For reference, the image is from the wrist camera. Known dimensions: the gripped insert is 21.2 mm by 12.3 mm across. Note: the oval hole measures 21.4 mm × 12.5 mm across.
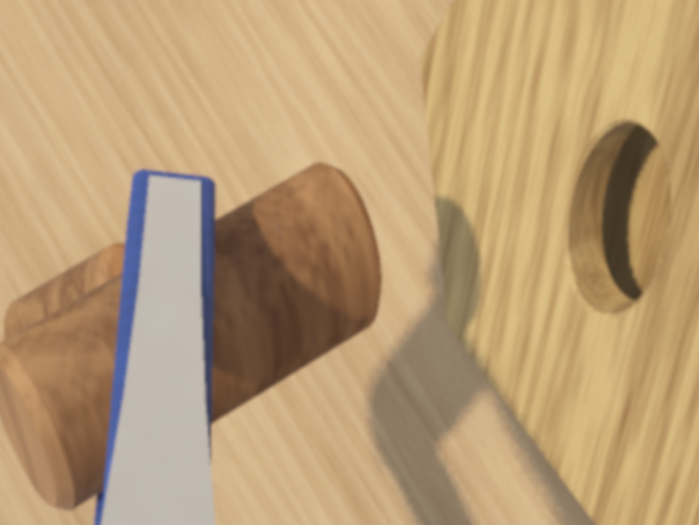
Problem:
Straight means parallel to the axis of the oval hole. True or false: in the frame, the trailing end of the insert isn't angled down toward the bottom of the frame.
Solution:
False
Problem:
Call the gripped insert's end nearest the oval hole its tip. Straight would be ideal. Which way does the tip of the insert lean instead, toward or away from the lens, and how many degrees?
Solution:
Toward the lens, 15°
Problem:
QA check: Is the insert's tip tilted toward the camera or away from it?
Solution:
The tip is tilted 15° toward the camera.
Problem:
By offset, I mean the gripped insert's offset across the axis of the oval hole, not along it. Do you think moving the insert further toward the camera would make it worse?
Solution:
No
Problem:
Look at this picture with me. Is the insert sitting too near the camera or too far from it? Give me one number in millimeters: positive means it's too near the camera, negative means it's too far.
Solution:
-10.9 mm
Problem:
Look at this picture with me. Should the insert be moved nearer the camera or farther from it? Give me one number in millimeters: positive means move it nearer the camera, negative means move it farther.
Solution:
+10.9 mm
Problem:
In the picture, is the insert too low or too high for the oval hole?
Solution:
It's too high in the picture.
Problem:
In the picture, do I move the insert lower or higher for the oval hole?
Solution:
Move it lower in the picture.
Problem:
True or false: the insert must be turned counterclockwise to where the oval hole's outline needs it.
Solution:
True
